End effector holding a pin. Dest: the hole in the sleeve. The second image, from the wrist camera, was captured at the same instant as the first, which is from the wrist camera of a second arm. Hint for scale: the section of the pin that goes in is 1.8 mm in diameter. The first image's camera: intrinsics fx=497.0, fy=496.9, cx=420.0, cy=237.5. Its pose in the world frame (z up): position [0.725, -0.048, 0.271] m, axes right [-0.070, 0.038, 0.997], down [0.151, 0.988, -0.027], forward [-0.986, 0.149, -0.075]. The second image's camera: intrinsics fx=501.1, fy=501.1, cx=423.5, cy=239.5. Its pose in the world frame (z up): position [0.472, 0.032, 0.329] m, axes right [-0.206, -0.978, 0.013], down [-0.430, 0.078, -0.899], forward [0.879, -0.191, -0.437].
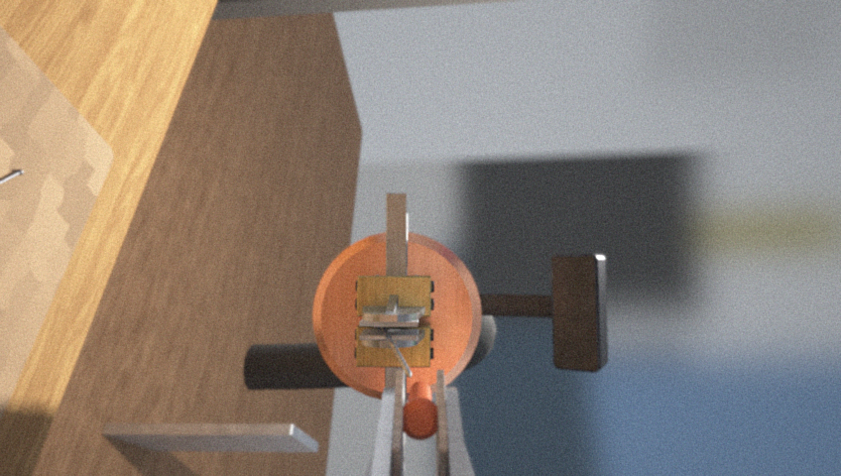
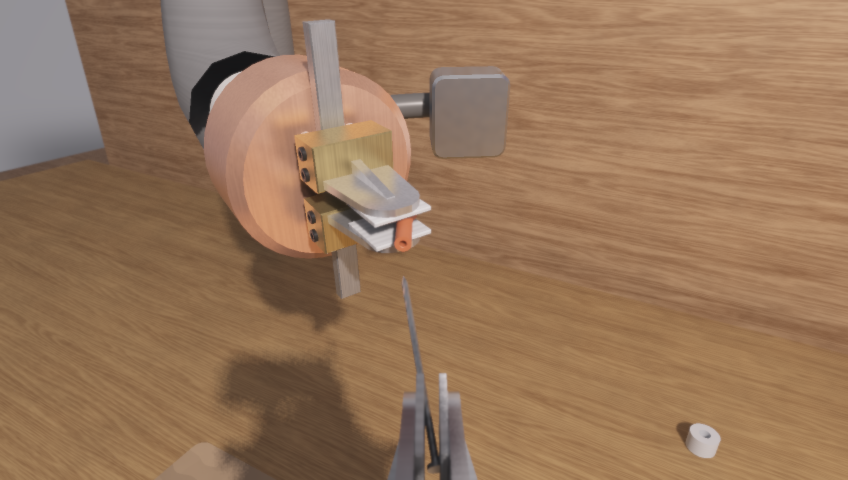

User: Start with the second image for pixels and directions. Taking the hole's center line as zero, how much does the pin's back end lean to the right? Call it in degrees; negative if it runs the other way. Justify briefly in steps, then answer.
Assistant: Leading end at (403, 276)
50 mm back along its center line: (432, 445)
If it were straight, that would be at (393, 417)
The difference has a component of 43.2 px to the right
At about 4.8 px/mm, that's 43.2 / 4.8 = 9.0 mm
Its back end leans asin(9.0 / 50) = 10° that way, so its leading end points to the left
Answer: +10
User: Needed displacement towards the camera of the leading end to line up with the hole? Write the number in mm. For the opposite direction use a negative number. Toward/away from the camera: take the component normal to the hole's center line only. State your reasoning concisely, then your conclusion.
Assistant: The second image: leading end at (403, 276), hole at (403, 244)
The first image: leading end at (410, 377), hole at (420, 391)
Let g be the gap along the axis, d the offset away from the second image's camera, and s the offset to the right in the second image
s ≈ 0.9 mm
In the second image it looks 9.2 mm out along the axis: 0.51 g + 0.86 d = 9.2
In the first image it looks -2.7 mm across the axis (right is positive): -0.99 d - 0.1 s = -2.7
Solving: g = 13.6 mm, d = 2.6 mm
Answer: +2.6
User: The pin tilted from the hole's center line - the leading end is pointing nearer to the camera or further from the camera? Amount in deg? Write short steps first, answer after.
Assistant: Leading end at (403, 276)
50 mm back along its center line: (432, 445)
If it were straight, that would be at (393, 417)
The difference has a component of 33.8 px further from the camera
At about 3.23 px/mm, that's 33.8 / 3.23 = 10.5 mm
Its back end leans asin(10.5 / 50) = 12° that way, so its leading end points nearer to the camera
Answer: 12° nearer
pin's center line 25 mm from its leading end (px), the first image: (394, 348)
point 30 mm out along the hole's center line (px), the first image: (420, 367)
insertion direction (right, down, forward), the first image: [0.00, -0.06, -1.00]
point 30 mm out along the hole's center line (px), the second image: (398, 303)
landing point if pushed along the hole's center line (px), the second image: (405, 251)
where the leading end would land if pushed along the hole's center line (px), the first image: (409, 389)
